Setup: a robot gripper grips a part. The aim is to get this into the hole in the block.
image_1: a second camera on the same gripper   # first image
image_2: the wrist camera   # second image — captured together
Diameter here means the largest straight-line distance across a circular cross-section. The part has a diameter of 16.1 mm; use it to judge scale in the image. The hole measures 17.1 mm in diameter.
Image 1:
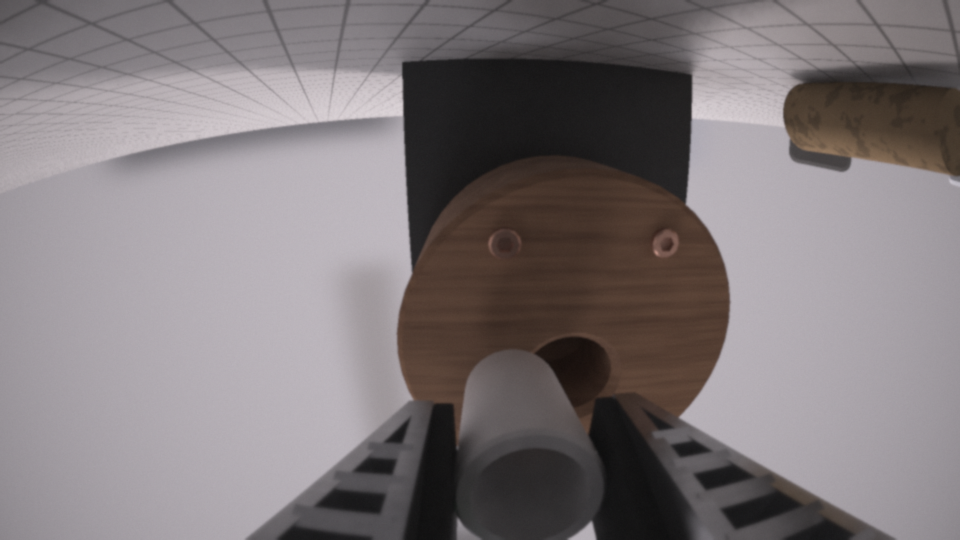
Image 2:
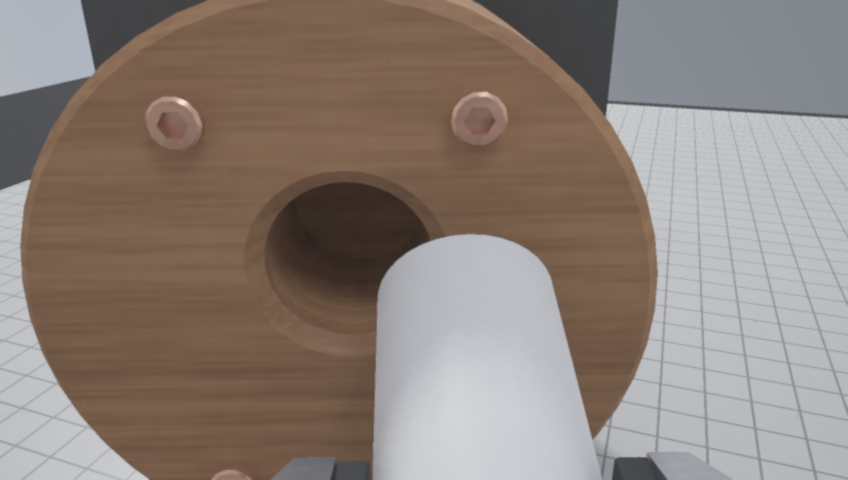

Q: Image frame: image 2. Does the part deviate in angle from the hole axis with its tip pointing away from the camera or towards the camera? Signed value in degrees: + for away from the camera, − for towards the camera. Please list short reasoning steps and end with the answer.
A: Tip at (464, 300)
10 mm back along its center line: (474, 390)
If it were straight, that would be at (474, 363)
The difference has a component of 30.0 px away from the camera
At about 10.43 px/mm, that's 30.0 / 10.43 = 2.9 mm
Its tail end leans asin(2.9 / 10) = 17° that way, so its tip points towards the camera
So: -17
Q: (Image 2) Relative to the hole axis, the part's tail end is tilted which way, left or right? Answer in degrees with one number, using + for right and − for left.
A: +1
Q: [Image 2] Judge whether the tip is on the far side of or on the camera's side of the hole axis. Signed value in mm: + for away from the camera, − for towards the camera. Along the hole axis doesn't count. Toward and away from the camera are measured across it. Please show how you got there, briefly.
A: Image 2: tip at (464, 300), hole at (347, 269)
Image 1: tip at (511, 394), hole at (569, 380)
Let g be the gap along the axis, d the offset away from image 2's camera, and s the offset to the right in image 2
s ≈ 11.2 mm
In image 2 it looks 0.9 mm out along the axis: 0.46 g + 0.87 d - 0.17 s = 0.9
In image 1 it looks -0.9 mm out along the axis: 0.61 g - 0.73 d - 0.3 s = -0.9
Solving: g = 4.8 mm, d = 0.7 mm
So: +0.7
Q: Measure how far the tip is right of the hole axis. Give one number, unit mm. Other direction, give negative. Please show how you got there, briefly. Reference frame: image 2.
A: Tip at (464, 300), hole at (347, 269)
Gap along the axis ≈ 4.8 mm
Pushed straight in, it lands at (461, 277)
Its miss has a component of 113.5 px right
Scale that way ≈ 10.13 px/mm
Offset = 113.5 / 10.13 = 11.2 mm
So: +11.2
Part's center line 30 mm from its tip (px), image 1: (530, 493)
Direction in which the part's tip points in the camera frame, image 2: [-0.02, -0.65, 0.76]
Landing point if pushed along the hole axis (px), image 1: (510, 378)
